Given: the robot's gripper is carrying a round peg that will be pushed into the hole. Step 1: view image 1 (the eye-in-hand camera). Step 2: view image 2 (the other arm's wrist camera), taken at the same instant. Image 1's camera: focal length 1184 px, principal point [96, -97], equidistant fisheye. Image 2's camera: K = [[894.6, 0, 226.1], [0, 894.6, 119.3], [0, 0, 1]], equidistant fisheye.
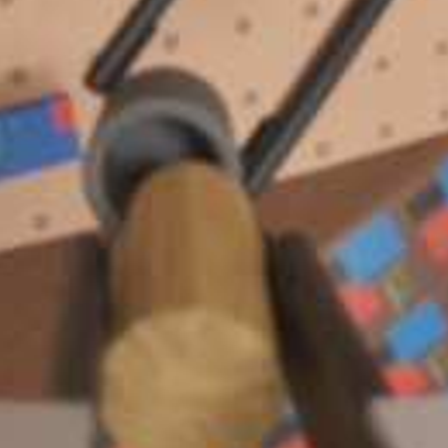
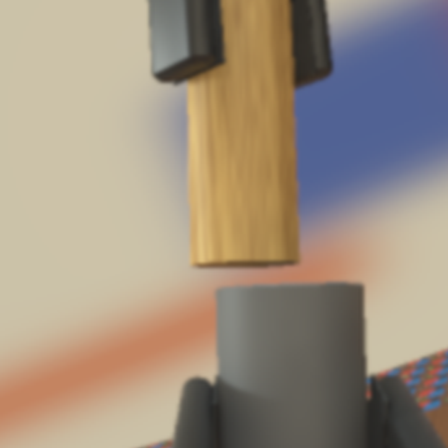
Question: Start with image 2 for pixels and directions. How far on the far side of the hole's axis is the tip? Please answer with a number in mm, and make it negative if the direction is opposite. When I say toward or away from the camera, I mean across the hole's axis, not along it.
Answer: 2
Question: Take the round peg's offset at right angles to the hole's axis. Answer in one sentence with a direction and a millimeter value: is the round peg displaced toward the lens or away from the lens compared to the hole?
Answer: It is displaced 2 mm away from the lens.
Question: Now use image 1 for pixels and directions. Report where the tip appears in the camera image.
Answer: [189, 222]
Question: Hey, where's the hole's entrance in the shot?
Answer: [160, 176]
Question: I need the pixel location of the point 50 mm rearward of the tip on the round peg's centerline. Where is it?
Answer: [190, 353]
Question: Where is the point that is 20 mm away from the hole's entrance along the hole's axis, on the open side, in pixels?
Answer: [157, 213]
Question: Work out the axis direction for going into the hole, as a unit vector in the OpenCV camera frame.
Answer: [0.07, -0.02, 1.00]
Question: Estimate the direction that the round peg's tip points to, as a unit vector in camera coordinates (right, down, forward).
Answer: [0.07, -0.02, 1.00]
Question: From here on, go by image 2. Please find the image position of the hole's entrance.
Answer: [289, 286]
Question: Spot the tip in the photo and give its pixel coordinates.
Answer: [245, 264]
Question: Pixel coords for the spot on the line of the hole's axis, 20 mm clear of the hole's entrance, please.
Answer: [285, 164]
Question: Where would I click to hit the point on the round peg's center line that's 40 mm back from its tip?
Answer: [239, 32]
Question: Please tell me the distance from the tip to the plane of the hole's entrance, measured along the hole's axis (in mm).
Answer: 4 mm
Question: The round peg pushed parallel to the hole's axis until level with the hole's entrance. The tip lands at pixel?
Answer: [246, 288]
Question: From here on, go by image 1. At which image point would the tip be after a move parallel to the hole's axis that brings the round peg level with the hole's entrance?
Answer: [189, 214]
